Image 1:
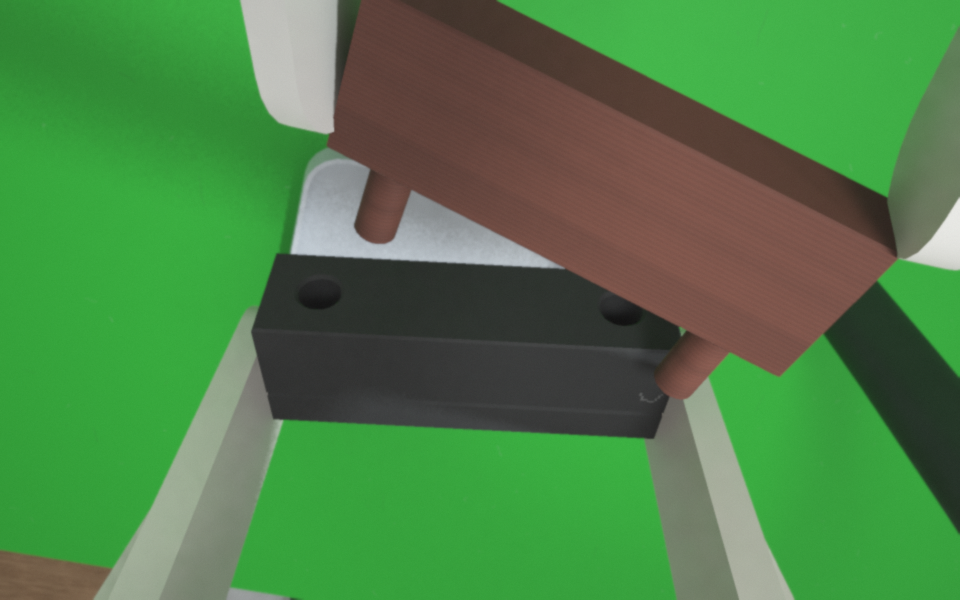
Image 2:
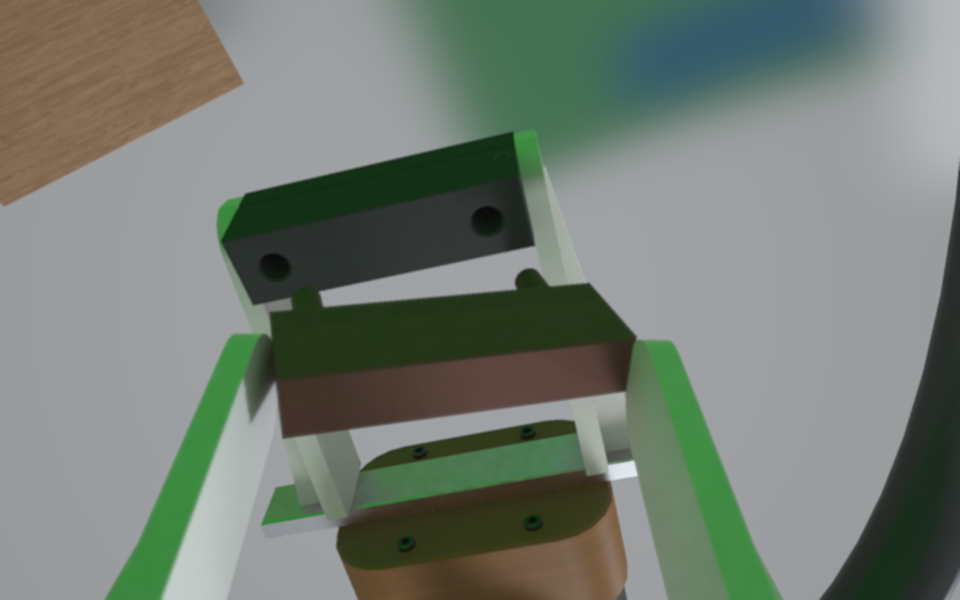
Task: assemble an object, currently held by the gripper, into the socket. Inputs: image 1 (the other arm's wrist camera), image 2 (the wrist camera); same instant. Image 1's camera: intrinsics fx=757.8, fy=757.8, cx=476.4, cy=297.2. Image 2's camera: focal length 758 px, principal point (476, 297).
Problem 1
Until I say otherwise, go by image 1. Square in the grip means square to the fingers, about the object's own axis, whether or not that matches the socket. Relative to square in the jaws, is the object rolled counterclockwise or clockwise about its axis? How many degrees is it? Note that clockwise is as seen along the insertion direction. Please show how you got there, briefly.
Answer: Across its leading end, its midline runs from (355, 222) to (689, 393)
Square in the fingers, that would run from (353, 226) to (690, 389)
So it's rolled about 2° clockwise
Answer: 2 degrees clockwise
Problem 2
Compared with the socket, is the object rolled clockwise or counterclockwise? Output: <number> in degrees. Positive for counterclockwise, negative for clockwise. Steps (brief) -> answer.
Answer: Across its leading end, its midline runs from (355, 222) to (689, 393)
Matched to the socket, that would run from (337, 258) to (688, 351)
So it's rolled about 18° clockwise
Answer: -18
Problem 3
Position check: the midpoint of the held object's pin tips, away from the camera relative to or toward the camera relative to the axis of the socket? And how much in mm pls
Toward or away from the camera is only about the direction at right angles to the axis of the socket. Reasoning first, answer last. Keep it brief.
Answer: Image 1: leading end at (522, 307), socket at (470, 299)
Image 2: leading end at (420, 288), socket at (378, 244)
Let g be the gap along the axis, d the offset away from image 1's camera, and s the offset to the right in image 1
s ≈ 7.8 mm
In image 1 it looks -0.8 mm out along the axis: 0.7 g + 0.72 d - 0.03 s = -0.8
In image 2 it looks 7.5 mm out along the axis: 0.52 g - 0.78 d - 0.34 s = 7.5
Solving: g = 7.5 mm, d = -8.0 mm
Answer: 8.0 mm toward
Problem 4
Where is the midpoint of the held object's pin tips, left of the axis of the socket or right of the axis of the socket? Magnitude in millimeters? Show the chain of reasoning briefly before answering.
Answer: Leading end at (522, 307), socket at (470, 299)
Gap along the axis ≈ 7.5 mm
Pushed straight in, it lands at (517, 341)
Its miss has a component of 50.5 px right
Scale that way ≈ 6.46 px/mm
Offset = 50.5 / 6.46 = 7.8 mm
Answer: 7.8 mm right
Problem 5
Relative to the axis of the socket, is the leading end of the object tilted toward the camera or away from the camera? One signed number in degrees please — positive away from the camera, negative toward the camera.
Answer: -1
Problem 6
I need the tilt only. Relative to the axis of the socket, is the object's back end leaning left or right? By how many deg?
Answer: 16 degrees right
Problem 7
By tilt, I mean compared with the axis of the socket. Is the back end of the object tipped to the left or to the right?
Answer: right
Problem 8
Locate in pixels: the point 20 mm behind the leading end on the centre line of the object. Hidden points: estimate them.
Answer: (580, 204)
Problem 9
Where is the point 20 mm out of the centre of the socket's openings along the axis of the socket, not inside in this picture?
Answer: (476, 199)
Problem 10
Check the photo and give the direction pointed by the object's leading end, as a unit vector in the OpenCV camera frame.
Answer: [-0.33, 0.66, 0.67]
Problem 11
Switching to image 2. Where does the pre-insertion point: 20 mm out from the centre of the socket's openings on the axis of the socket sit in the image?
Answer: (369, 297)
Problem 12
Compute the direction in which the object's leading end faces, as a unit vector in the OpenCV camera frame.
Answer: [-0.29, -0.48, 0.83]
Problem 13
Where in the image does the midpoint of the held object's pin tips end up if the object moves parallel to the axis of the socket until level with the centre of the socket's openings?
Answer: (422, 269)
